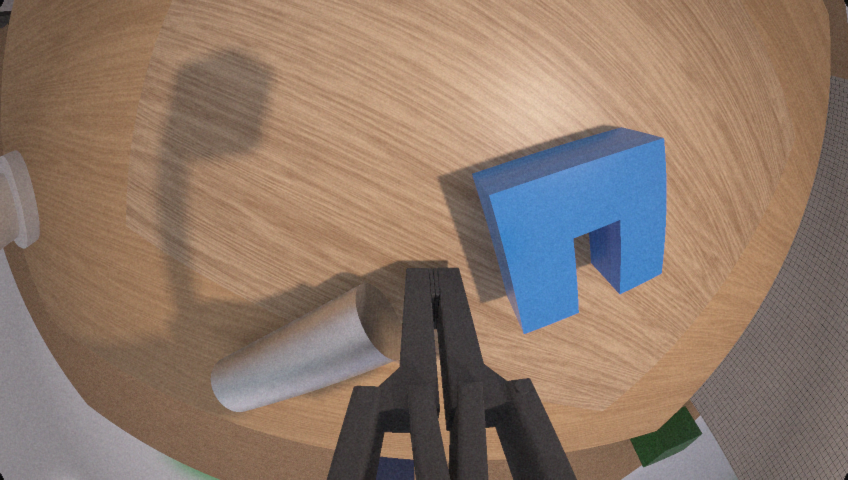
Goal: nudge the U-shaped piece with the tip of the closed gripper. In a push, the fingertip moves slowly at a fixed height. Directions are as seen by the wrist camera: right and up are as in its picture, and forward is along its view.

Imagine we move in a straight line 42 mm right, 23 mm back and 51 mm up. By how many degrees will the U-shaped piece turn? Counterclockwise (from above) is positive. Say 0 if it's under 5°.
-29

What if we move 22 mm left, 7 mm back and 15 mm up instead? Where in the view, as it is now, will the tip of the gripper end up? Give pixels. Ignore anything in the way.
(378, 251)

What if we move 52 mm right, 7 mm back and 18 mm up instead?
(554, 245)

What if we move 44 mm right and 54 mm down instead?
(521, 393)

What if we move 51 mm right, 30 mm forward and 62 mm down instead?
(517, 380)
